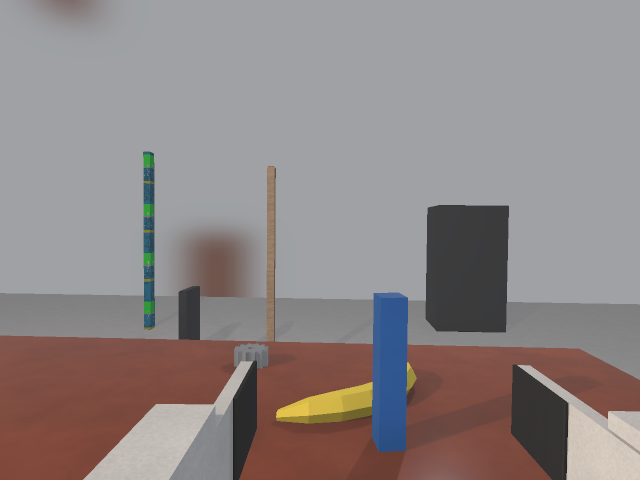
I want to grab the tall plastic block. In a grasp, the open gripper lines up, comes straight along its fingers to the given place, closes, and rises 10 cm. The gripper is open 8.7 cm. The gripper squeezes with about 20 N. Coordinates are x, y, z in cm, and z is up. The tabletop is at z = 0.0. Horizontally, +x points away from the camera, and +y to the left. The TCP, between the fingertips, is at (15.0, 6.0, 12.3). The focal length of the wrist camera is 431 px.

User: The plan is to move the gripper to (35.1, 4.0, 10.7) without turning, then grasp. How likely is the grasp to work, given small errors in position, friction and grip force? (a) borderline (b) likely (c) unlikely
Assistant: b

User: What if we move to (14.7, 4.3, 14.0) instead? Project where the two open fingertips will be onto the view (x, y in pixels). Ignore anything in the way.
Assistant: (306, 349) and (567, 352)
